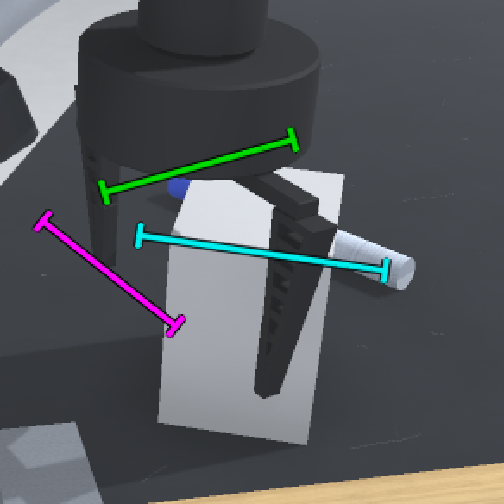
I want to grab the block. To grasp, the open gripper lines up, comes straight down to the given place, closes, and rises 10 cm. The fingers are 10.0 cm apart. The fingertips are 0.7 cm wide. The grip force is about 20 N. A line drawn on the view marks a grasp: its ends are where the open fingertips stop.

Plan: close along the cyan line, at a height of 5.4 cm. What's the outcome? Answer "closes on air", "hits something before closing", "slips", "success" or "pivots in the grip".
success
